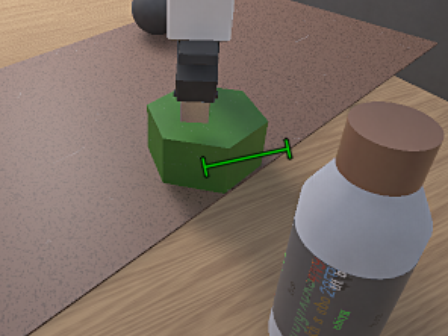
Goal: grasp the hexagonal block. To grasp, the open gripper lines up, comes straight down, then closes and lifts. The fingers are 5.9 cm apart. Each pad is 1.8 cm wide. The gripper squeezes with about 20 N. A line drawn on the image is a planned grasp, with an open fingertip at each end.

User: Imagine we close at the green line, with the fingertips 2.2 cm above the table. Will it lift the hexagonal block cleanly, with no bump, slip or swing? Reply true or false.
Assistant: false
